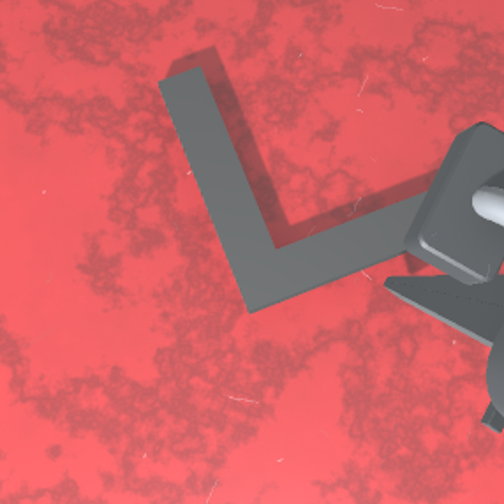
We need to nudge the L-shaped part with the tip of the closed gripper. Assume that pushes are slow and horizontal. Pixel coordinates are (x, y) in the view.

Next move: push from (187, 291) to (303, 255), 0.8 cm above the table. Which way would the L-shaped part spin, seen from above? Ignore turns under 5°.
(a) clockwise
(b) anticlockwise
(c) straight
b
